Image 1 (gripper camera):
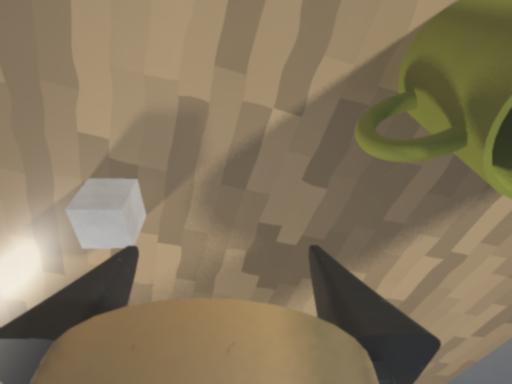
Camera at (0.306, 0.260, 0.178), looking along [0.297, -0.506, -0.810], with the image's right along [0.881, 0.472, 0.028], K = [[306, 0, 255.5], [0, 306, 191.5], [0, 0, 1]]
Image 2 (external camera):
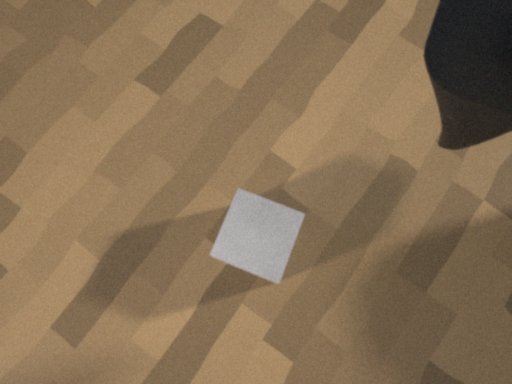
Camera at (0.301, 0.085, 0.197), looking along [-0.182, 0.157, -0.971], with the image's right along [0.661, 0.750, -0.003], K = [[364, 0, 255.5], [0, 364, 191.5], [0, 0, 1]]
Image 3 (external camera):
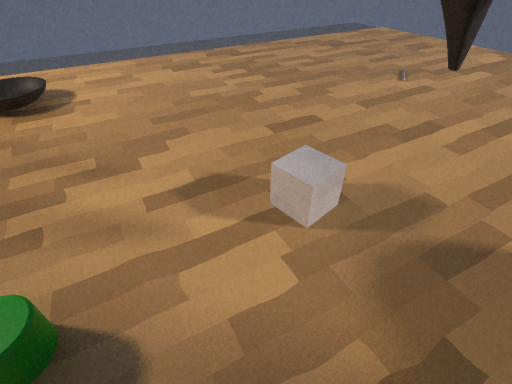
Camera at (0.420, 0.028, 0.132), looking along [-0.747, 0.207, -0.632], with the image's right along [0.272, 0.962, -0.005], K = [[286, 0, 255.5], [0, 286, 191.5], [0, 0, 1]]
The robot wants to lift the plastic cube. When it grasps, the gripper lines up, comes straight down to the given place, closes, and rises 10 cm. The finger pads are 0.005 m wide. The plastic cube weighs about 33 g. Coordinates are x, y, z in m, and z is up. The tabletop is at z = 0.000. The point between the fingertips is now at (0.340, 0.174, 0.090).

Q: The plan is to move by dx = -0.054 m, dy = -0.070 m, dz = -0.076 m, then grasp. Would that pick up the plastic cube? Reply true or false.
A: true

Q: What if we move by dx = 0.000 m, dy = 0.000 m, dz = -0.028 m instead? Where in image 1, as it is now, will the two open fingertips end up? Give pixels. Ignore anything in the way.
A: (155, 206) and (298, 206)

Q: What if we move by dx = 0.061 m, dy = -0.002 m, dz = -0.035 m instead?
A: (264, 239) and (385, 239)
